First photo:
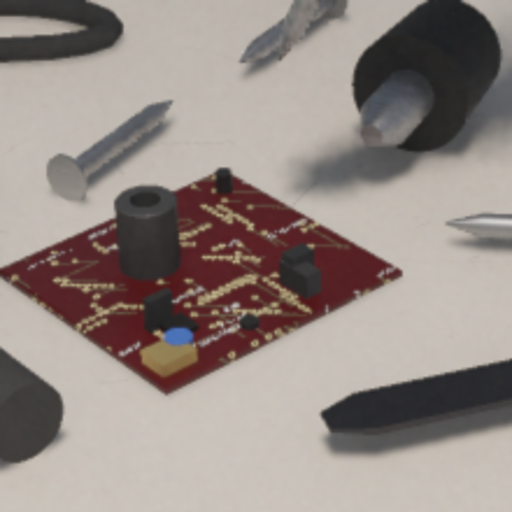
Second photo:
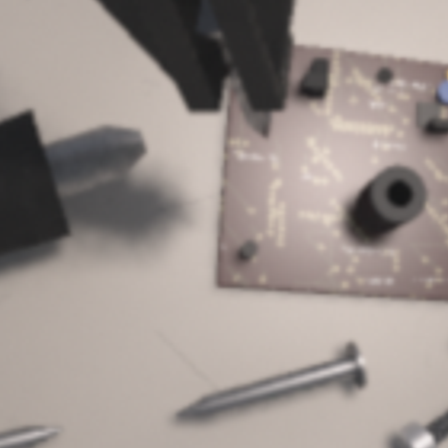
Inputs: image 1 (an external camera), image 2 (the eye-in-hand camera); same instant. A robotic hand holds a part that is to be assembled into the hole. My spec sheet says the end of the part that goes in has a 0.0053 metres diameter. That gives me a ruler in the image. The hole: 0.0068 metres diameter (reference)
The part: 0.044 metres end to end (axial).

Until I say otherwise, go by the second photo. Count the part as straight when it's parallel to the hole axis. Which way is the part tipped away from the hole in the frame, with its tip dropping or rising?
dropping
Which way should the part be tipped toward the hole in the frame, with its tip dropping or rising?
rising
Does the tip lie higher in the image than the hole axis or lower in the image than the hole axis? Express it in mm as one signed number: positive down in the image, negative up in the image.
-5.0
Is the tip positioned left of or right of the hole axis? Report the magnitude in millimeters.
left, 34.4 mm
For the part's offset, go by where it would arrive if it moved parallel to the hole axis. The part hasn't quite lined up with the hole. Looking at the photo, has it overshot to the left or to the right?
It has overshot to the left.
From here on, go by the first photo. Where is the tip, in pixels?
[278, 61]
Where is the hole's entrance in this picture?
[145, 199]
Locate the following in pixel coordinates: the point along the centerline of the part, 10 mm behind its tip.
[298, 19]
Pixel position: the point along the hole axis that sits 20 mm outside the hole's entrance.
[138, 114]
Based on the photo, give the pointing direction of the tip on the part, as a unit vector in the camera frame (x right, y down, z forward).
[-0.38, 0.71, 0.59]
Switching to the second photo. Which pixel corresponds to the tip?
[267, 137]
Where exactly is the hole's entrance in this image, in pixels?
[399, 193]
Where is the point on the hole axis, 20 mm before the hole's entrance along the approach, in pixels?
[426, 175]
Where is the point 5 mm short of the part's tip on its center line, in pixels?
[262, 125]
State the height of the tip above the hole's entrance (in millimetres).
21.6 mm
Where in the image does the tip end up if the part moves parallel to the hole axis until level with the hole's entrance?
[252, 161]
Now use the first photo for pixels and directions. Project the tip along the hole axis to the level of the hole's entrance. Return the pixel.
[279, 152]
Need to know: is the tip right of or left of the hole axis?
right
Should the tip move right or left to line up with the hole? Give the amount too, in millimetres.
left, 29.9 mm
